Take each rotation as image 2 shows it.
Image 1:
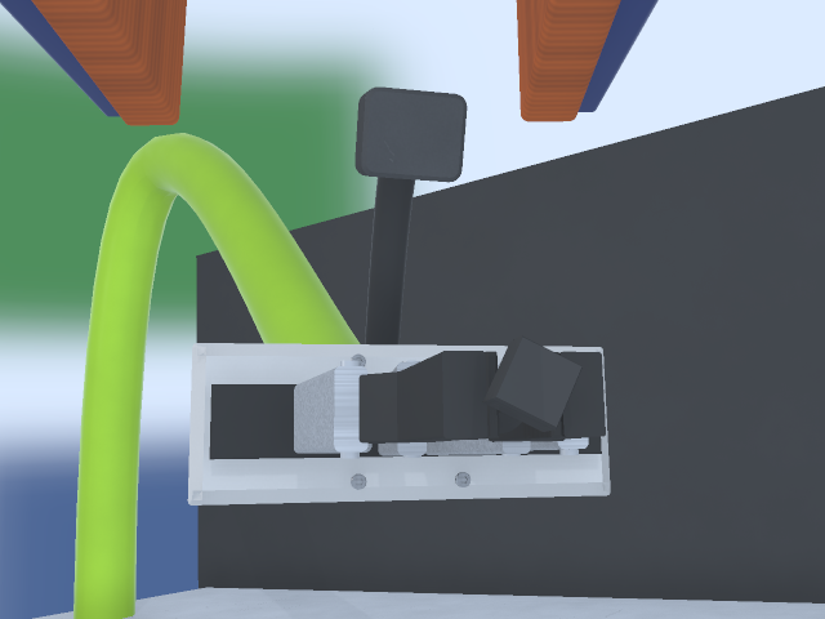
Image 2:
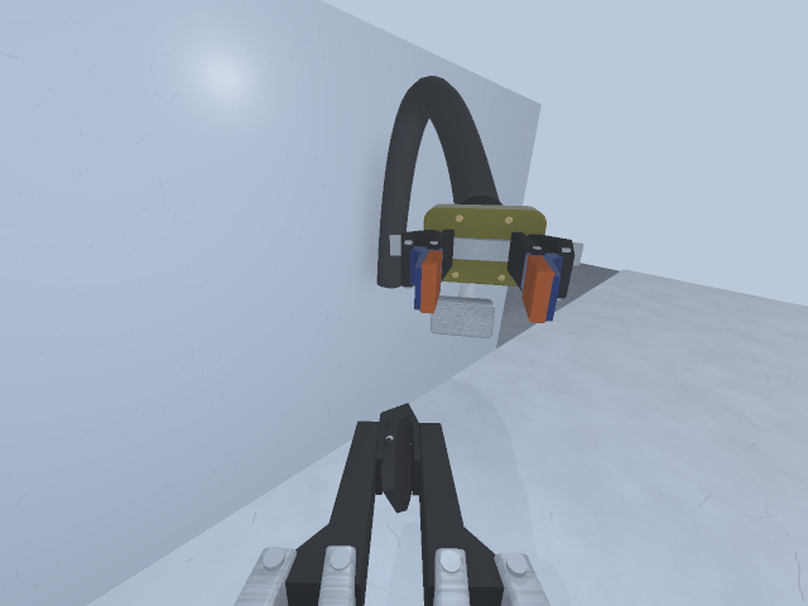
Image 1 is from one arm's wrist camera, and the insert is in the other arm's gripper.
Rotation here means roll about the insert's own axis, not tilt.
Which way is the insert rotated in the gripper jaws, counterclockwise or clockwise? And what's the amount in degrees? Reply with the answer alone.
26 deg counterclockwise
